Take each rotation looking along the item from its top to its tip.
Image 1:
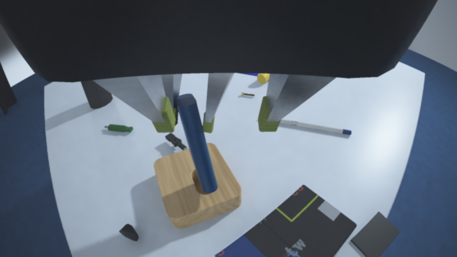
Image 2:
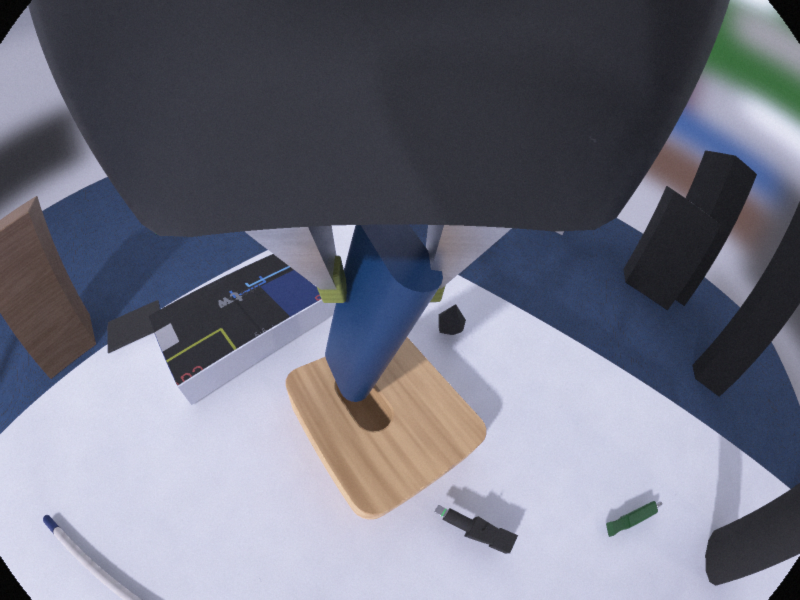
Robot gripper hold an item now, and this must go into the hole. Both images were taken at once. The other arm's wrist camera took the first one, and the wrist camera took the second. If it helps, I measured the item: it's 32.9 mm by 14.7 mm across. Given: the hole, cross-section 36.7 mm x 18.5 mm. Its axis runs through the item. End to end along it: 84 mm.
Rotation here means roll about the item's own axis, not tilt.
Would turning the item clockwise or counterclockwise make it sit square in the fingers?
clockwise
